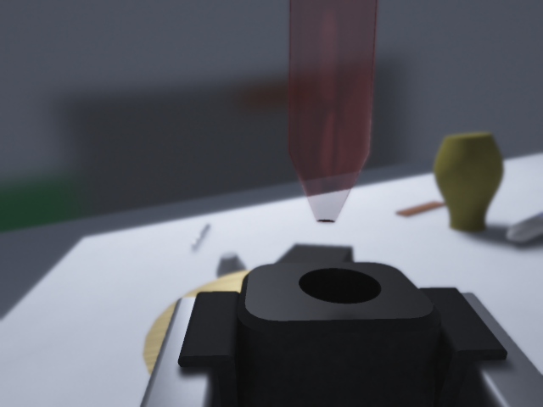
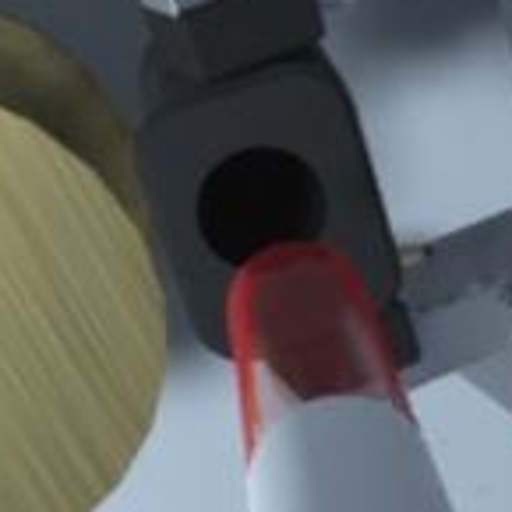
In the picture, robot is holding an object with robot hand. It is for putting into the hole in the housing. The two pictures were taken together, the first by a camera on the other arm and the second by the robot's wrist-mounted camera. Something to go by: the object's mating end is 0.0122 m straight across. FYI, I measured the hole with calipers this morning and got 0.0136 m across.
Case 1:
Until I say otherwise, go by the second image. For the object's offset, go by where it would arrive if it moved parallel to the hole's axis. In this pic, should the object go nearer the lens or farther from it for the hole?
Nearer

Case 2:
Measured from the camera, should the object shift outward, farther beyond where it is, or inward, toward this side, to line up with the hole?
Inward

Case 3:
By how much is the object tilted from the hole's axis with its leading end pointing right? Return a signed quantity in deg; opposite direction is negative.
0

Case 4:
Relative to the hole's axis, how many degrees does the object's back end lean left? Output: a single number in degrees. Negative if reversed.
0

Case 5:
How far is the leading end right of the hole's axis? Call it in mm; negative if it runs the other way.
1.1

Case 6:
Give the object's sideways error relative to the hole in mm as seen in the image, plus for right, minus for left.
+1.1 mm

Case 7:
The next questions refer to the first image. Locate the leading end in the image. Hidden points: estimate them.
(325, 221)

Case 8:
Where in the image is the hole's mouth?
(339, 283)

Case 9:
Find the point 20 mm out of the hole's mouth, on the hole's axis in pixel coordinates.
(343, 164)

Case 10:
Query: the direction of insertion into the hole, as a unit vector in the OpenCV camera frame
[0.01, 0.98, 0.20]

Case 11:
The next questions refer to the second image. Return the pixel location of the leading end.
(287, 266)

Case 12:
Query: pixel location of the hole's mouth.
(261, 209)

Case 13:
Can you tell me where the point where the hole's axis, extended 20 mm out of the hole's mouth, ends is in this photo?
(277, 276)

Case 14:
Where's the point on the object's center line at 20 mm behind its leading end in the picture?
(307, 346)

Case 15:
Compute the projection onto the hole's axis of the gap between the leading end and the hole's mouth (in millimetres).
11.0

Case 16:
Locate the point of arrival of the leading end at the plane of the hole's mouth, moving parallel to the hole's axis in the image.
(277, 230)

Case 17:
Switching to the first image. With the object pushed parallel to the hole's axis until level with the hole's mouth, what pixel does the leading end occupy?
(324, 286)
